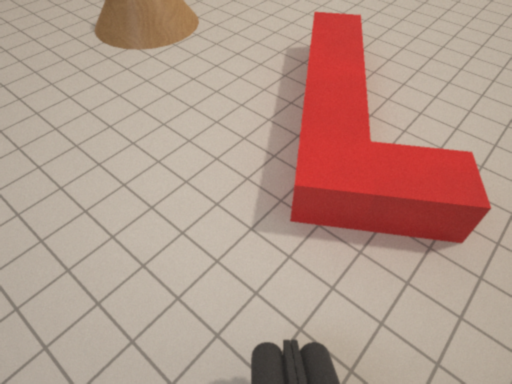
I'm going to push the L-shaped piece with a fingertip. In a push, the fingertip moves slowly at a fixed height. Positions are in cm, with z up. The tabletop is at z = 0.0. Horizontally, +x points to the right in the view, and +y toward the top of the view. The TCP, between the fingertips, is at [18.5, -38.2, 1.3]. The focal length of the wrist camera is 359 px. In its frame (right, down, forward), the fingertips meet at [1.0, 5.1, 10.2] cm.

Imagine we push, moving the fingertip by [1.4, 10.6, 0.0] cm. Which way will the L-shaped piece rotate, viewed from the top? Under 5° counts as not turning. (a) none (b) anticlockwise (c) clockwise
c

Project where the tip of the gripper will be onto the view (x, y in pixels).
[305, 129]

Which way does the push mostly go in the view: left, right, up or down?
up

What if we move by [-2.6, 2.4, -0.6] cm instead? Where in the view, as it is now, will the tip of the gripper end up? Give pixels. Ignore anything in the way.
[206, 300]
